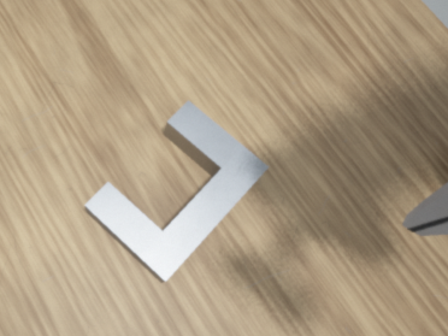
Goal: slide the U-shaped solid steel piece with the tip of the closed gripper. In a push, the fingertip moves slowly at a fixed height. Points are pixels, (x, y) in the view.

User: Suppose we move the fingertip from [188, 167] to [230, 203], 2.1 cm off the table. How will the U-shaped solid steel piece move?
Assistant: It slides, and turns clockwise by about 20° (seen from above).
